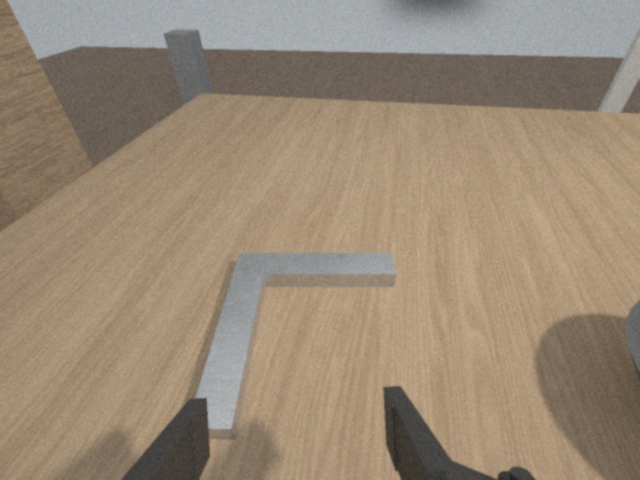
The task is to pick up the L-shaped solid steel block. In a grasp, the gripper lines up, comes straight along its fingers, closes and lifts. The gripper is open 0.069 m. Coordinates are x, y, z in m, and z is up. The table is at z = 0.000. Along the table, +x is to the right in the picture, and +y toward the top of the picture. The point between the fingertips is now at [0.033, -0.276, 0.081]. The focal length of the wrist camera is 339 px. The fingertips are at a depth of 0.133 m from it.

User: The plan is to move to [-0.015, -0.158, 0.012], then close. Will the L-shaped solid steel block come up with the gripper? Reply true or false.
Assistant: true

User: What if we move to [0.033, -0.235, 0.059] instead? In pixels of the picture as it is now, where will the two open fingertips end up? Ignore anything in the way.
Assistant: [238, 360] and [369, 352]

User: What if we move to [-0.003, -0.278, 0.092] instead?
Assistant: [102, 424] and [290, 412]

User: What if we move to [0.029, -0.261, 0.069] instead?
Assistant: [214, 403] and [368, 394]

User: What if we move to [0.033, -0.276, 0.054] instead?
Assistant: [223, 451] and [378, 441]
